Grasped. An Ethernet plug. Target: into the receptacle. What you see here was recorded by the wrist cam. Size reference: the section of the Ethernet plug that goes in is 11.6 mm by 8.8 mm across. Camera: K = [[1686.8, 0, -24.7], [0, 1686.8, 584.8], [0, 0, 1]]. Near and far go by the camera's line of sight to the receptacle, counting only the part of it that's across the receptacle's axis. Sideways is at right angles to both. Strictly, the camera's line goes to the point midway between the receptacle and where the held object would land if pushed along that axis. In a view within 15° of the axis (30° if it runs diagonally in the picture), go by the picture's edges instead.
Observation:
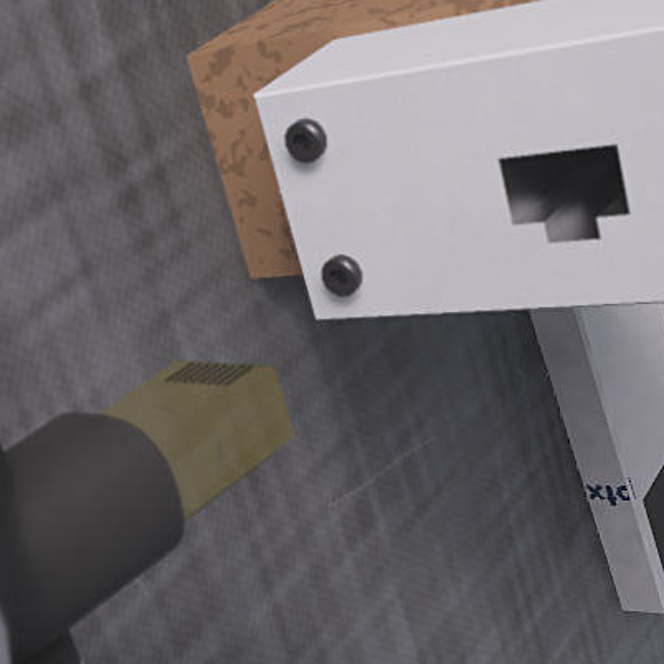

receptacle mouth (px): (563, 186)
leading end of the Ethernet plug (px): (236, 396)
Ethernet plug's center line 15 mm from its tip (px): (118, 480)
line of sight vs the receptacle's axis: 32 degrees
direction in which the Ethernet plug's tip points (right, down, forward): [0.72, -0.51, 0.47]
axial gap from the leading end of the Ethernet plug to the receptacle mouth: 42.7 mm
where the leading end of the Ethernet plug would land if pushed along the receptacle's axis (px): (464, 199)
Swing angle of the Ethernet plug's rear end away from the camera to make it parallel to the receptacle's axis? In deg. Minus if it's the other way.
-6
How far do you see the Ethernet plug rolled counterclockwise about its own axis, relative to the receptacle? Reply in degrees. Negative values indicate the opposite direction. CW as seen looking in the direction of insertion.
0
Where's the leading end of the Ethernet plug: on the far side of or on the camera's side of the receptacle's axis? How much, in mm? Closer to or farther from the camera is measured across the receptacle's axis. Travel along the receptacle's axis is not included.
9.1 mm to the far side
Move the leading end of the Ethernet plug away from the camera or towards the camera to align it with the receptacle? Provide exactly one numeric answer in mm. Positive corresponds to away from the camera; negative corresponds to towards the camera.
-9.1
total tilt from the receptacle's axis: 8 degrees
